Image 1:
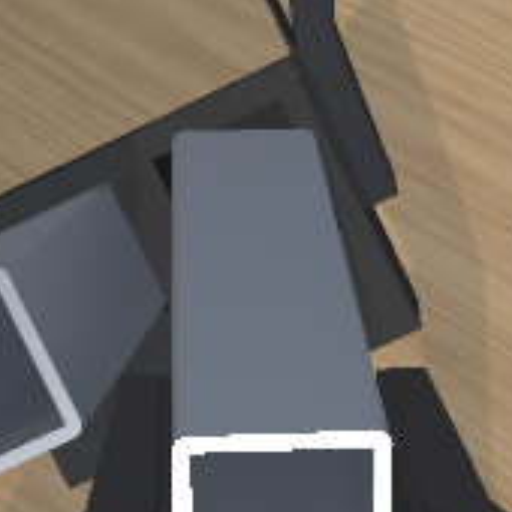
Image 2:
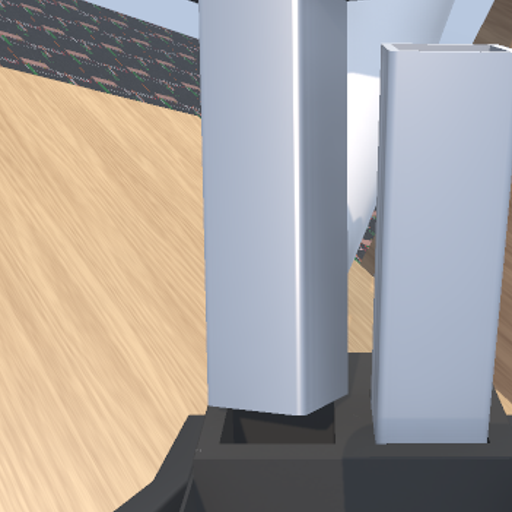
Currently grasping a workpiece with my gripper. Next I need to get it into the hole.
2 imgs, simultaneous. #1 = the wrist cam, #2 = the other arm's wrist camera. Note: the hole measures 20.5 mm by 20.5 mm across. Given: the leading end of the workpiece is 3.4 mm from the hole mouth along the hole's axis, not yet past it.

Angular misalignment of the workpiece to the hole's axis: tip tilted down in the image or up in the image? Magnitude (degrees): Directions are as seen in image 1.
13.2° up

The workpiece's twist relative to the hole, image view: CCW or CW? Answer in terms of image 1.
CW

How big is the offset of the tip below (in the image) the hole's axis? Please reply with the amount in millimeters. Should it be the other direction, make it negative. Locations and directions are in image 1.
0.0

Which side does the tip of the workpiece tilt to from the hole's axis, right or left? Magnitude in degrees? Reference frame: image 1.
6.9° left

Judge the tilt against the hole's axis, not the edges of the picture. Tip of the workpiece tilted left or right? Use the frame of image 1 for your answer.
Left
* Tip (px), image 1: [244, 197]
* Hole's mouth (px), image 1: [246, 193]
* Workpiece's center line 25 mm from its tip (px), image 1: [252, 267]
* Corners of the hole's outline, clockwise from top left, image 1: [151, 160], [279, 98], [341, 227], [213, 287]
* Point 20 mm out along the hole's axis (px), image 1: [234, 213]
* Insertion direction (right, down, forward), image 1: [0.07, -0.11, 0.99]
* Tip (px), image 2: [280, 398]
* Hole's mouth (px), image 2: [280, 415]
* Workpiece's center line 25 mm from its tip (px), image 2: [278, 264]
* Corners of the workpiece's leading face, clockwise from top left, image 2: [204, 405], [260, 384], [350, 392], [303, 416]
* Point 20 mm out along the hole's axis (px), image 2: [278, 316]
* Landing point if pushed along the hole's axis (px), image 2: [280, 415]
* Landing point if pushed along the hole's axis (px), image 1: [246, 193]
